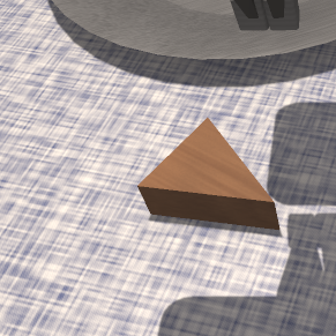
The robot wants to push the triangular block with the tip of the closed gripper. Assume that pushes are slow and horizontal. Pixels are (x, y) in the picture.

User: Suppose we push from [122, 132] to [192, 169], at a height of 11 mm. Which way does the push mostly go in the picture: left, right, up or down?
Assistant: right

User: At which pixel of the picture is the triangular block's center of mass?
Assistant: [210, 181]

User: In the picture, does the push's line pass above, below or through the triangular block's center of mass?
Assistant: Through it

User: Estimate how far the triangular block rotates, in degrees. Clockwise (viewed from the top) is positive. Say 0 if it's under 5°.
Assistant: 0
